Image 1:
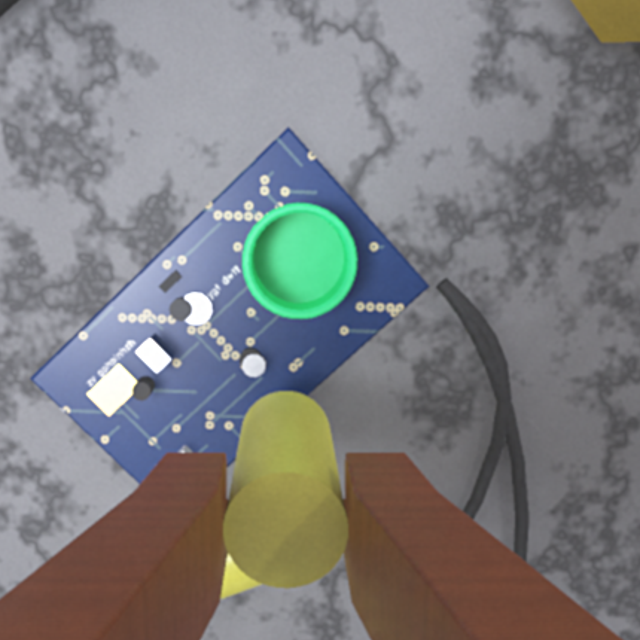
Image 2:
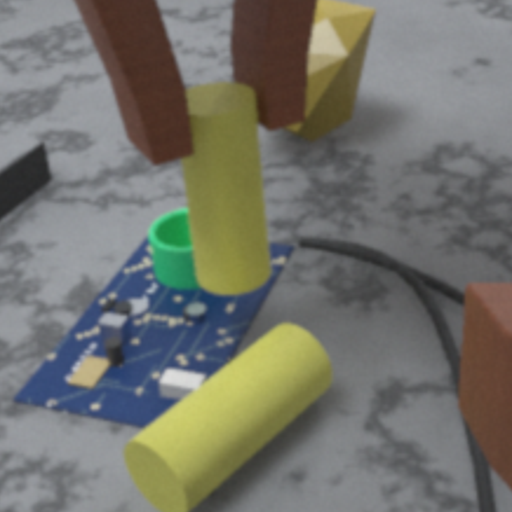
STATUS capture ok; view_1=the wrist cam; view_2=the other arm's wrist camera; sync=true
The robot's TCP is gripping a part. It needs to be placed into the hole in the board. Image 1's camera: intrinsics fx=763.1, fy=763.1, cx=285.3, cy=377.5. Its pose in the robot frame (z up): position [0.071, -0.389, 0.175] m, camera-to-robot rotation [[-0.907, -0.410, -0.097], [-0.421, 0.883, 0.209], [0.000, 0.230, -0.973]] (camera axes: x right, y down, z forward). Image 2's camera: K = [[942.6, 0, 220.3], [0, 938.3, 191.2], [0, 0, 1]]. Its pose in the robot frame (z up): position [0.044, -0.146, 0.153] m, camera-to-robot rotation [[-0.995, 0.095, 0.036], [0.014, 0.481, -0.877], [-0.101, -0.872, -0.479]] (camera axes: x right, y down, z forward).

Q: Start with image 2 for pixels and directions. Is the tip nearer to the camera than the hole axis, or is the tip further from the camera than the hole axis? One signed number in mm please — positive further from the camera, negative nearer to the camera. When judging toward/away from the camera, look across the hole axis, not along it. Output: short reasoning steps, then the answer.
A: Tip at (233, 273), hole at (189, 227)
Gap along the axis ≈ 5.3 mm
Pushed straight in, it lands at (235, 290)
Its miss has a component of 67.7 px nearer to the camera
Scale that way ≈ 1.98 px/mm
Offset = 67.7 / 1.98 = 34.2 mm
So: -34.2
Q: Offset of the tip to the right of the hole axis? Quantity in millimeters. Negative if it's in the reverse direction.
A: 10.2
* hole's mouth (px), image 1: (299, 262)
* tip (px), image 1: (285, 434)
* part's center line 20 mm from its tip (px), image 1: (285, 466)
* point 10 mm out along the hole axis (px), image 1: (300, 266)
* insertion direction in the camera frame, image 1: [0.00, -0.23, 0.97]
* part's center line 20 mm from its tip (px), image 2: (226, 204)
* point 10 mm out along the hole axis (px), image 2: (185, 197)
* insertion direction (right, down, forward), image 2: [0.10, 0.87, 0.48]
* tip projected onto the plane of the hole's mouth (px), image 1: (285, 426)
